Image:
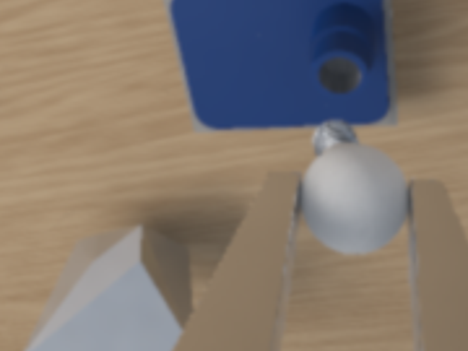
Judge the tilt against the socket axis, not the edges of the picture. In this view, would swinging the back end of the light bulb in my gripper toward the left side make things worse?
No
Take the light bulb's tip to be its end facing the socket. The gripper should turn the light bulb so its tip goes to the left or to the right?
So the tip goes to the right.
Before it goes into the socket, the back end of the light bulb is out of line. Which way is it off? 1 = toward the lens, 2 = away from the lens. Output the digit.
1
